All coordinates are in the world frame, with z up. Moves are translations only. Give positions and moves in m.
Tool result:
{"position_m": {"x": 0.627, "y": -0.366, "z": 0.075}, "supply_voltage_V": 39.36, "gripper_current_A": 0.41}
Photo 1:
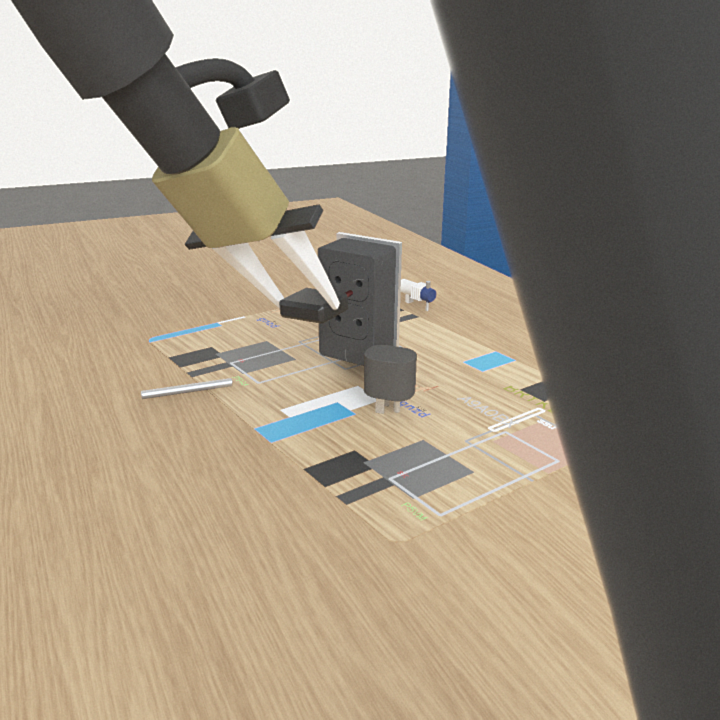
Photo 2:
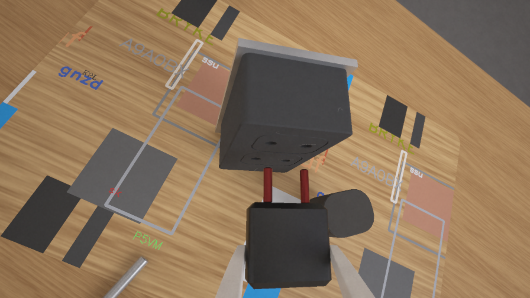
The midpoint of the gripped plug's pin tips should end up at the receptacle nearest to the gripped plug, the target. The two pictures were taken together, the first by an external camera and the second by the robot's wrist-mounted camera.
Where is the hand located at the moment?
{"x": 0.627, "y": -0.366, "z": 0.075}
